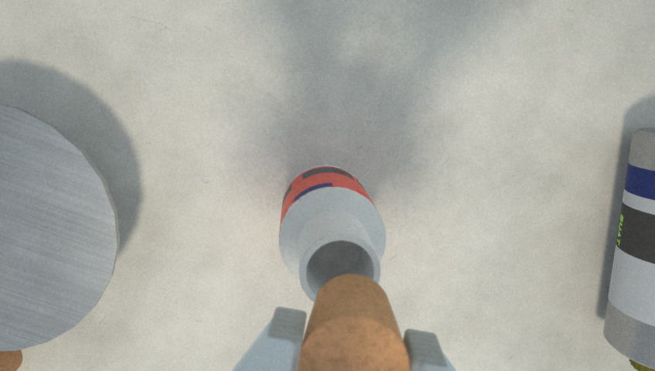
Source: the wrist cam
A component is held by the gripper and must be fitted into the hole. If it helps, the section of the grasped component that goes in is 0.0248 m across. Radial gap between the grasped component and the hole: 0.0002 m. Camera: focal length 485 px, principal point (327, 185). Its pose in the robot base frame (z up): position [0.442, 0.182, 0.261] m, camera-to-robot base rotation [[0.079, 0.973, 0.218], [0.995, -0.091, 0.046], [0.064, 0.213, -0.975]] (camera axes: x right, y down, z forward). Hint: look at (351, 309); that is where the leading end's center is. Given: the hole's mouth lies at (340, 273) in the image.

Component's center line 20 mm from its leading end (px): (352, 344)
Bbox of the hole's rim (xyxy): [306, 240, 374, 304]
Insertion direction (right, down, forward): [-0.06, -0.21, 0.97]
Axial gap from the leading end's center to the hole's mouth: 34.0 mm
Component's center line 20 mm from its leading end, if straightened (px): (360, 345)
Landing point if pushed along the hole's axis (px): (341, 266)
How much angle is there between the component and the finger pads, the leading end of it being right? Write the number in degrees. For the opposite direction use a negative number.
0
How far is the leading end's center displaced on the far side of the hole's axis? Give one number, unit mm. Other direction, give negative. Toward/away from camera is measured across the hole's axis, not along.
-2.3
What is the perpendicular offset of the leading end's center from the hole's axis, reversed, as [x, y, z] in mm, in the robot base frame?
[2.4, -0.5, 0.0]
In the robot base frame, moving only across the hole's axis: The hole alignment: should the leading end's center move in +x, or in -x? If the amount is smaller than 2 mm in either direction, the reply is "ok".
+x
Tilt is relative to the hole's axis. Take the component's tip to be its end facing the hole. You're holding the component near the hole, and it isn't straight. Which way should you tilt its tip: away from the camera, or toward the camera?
toward
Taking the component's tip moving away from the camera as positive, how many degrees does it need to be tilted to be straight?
-2°
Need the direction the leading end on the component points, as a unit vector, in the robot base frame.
[0.03, 0.10, -0.99]
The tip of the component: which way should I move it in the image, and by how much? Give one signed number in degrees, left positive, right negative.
5°
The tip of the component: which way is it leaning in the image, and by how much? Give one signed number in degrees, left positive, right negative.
-5°
